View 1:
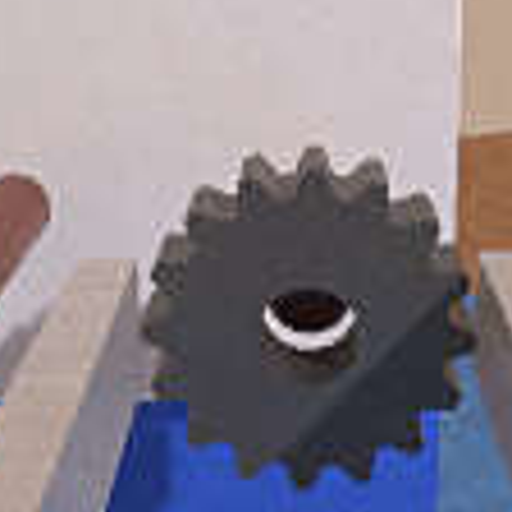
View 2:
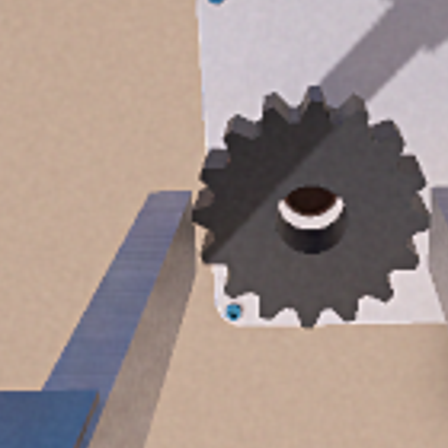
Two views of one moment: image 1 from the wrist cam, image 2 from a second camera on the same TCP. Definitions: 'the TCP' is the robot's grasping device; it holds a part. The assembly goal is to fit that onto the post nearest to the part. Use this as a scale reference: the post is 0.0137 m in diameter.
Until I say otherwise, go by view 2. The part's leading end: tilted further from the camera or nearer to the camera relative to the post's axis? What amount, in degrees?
0 degrees

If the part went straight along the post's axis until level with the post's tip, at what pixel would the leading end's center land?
[310, 191]

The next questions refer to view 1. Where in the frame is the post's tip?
[309, 295]

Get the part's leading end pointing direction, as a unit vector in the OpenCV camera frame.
[0.01, -0.40, 0.91]

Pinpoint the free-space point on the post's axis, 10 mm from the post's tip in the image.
[309, 316]

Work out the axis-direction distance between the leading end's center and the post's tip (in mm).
5.0

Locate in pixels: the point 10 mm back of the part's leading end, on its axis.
[308, 324]

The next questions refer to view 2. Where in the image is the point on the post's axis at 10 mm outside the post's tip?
[310, 202]

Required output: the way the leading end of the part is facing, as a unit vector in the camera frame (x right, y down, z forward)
[-0.01, -0.41, 0.91]

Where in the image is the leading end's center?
[310, 197]

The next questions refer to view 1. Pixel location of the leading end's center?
[309, 303]

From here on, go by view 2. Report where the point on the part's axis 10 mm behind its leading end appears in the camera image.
[311, 211]

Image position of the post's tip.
[310, 189]

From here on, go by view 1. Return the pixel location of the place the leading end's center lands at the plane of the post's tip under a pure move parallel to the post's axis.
[309, 293]
